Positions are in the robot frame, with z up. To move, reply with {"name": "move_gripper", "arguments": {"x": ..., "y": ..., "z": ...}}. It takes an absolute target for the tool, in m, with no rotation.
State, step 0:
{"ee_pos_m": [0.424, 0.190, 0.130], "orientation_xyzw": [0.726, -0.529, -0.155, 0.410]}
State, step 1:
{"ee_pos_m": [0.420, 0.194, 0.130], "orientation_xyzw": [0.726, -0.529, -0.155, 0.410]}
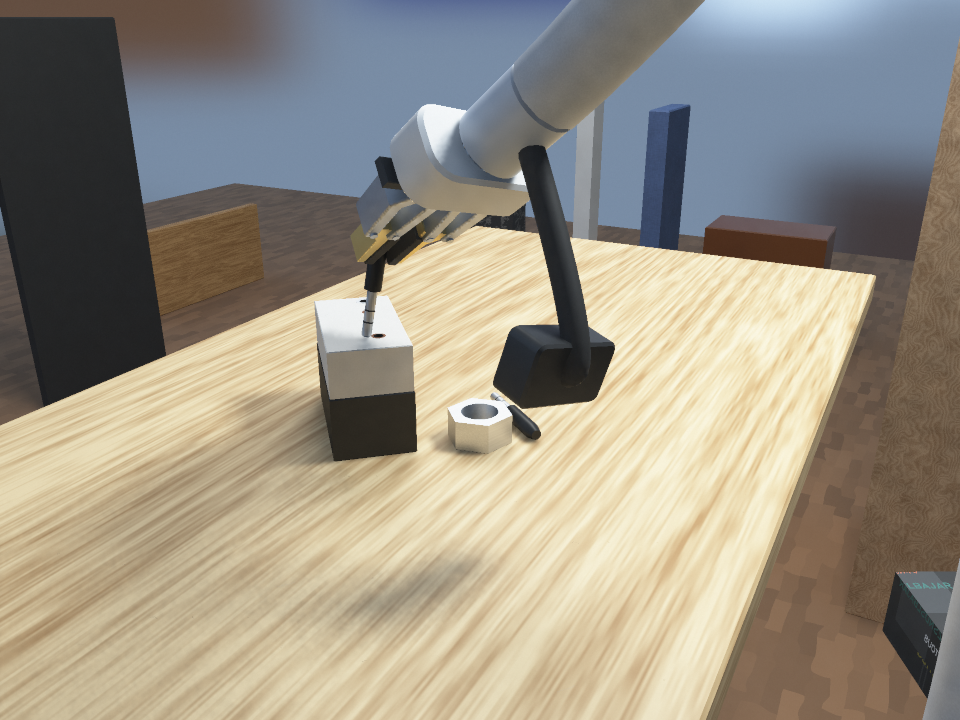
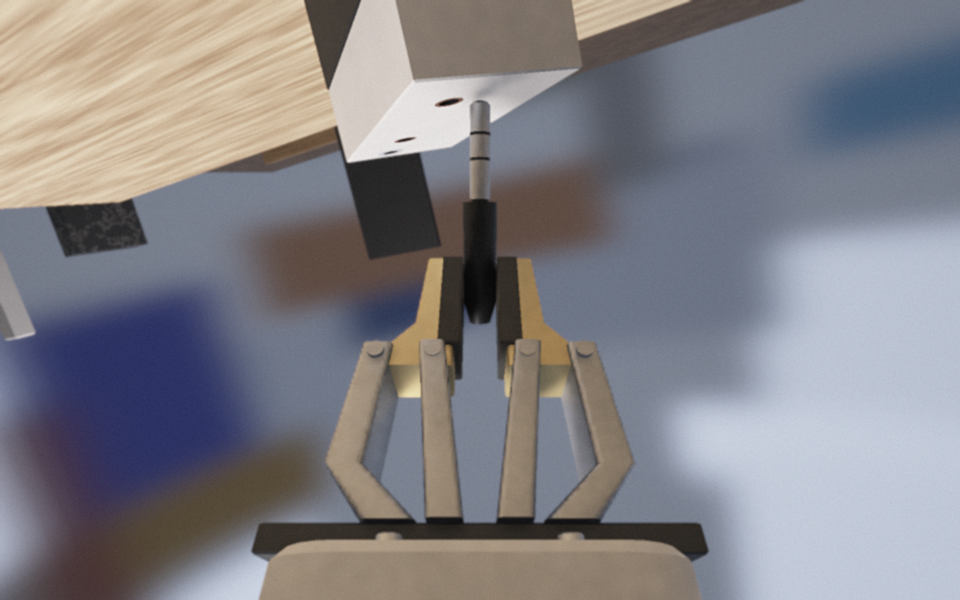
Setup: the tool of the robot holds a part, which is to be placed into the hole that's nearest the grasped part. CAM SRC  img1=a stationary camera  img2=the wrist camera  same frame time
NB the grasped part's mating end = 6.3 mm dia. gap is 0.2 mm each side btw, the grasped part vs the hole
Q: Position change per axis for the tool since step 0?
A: [-0.004, 0.004, 0.000]

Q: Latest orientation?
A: [0.726, -0.529, -0.155, 0.410]

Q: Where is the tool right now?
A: [0.420, 0.194, 0.130]
